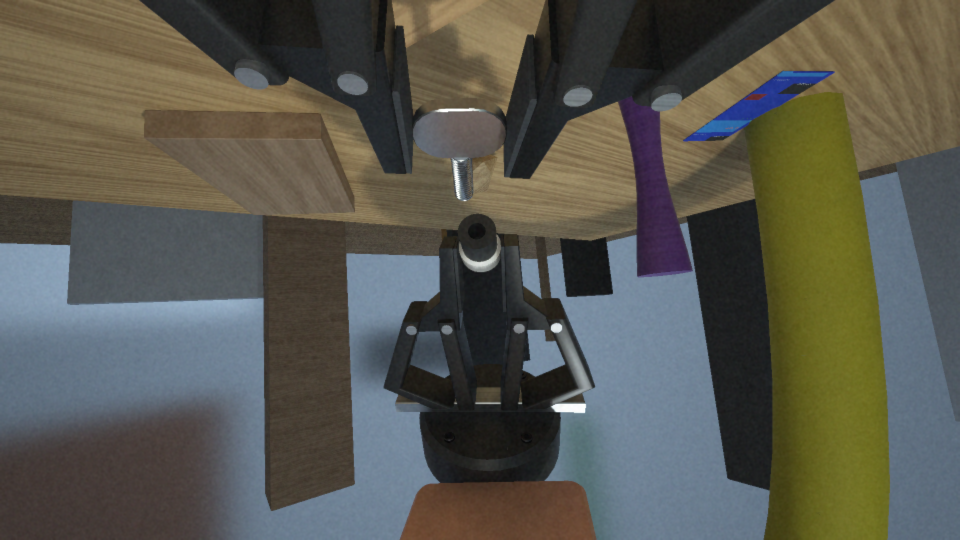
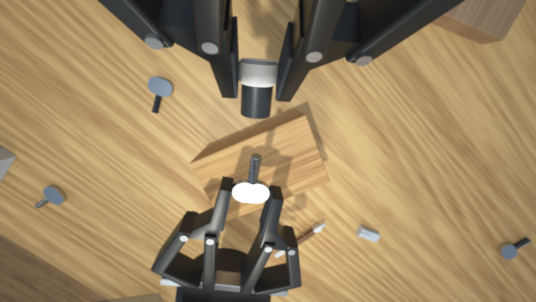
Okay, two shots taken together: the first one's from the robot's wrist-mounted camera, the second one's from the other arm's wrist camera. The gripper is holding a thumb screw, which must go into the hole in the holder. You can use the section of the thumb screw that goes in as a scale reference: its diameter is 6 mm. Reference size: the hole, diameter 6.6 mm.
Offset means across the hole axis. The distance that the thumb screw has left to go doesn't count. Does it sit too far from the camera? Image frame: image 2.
Yes.
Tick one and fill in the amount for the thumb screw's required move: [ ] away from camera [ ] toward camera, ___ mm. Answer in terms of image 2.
Toward camera, 2.3 mm
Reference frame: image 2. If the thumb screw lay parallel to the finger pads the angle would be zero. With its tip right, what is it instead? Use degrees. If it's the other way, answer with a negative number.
-6
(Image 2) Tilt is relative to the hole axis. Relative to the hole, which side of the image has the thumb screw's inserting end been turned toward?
Right
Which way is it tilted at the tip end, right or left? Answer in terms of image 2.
right
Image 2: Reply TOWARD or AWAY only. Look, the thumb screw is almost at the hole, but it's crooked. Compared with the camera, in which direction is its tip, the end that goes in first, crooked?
TOWARD
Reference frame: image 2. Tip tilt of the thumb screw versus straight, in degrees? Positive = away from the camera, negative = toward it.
-6°
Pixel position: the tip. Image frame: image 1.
(464, 193)
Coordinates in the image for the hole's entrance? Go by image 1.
(476, 231)
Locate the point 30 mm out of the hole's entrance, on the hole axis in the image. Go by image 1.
(468, 189)
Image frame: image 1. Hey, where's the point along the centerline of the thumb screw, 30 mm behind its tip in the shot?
(458, 118)
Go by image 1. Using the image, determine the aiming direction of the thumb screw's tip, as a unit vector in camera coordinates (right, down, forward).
[0.02, 0.40, 0.91]
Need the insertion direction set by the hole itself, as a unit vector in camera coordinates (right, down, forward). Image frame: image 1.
[0.09, 0.31, 0.95]
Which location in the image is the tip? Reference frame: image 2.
(256, 156)
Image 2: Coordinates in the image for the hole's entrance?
(255, 114)
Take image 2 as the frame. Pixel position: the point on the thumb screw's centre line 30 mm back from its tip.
(250, 195)
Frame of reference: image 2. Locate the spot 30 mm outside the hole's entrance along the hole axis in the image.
(252, 167)
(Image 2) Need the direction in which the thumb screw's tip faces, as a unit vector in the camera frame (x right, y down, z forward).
[0.15, -0.83, -0.53]
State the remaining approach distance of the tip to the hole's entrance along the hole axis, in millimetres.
24.0 mm
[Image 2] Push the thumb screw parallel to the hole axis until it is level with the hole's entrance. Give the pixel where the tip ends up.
(259, 112)
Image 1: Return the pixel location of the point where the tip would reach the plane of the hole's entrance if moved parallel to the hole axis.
(471, 225)
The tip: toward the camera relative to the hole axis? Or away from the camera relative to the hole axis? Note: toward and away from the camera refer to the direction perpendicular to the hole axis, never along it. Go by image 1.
away
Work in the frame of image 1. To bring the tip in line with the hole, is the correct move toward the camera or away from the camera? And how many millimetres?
toward, 2.5 mm
